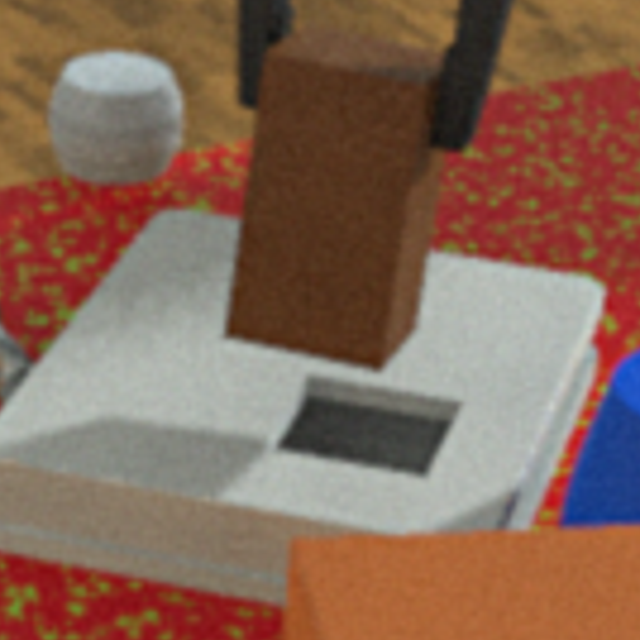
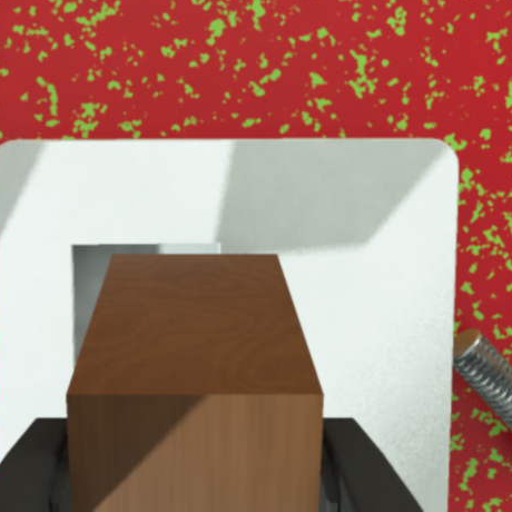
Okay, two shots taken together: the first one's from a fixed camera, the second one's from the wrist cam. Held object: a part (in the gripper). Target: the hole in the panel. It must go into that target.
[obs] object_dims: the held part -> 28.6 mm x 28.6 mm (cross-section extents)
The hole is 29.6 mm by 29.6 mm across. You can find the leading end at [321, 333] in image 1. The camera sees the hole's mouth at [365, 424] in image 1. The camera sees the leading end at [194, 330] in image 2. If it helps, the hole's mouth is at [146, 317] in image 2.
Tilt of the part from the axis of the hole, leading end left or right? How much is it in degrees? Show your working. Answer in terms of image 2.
Leading end at [194, 330]
50 mm back along its center line: [194, 497]
If it were straight, that would be at [215, 425]
The difference has a component of 19.9 px left
At about 8.54 px/mm, that's 19.9 / 8.54 = 2.3 mm
Its rear end leans asin(2.3 / 50) = 3° that way, so its leading end points right
Answer: Right, 3 degrees
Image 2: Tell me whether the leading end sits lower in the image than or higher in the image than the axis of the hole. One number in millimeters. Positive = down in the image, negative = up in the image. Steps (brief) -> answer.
Leading end at [194, 330], hole at [146, 317]
Gap along the axis ≈ 17.1 mm
Pushed straight in, it lands at [190, 311]
Its miss has a component of 5.3 px up in the image
Scale that way ≈ 4.91 px/mm
Offset = 5.3 / 4.91 = 1.1 mm
Answer: -1.1
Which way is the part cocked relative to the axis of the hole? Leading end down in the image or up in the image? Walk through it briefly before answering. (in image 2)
Leading end at [194, 330]
50 mm back along its center line: [194, 497]
If it were straight, that would be at [215, 425]
The difference has a component of 74.7 px down in the image
At about 8.23 px/mm, that's 74.7 / 8.23 = 9.1 mm
Its rear end leans asin(9.1 / 50) = 10° that way, so its leading end points up in the image
Answer: Up
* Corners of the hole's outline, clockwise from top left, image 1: [307, 374], [463, 401], [425, 477], [262, 447]
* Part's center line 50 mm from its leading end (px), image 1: [364, 62]
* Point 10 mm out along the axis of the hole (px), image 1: [368, 375]
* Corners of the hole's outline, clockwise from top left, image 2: [70, 244], [220, 242], [220, 387], [73, 390]
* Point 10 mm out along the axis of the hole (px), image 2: [145, 328]
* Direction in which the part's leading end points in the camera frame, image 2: [0.00, -0.29, 0.96]
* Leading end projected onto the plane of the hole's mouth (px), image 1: [316, 418]
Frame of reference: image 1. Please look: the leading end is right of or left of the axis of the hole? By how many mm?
Left, 8.9 mm
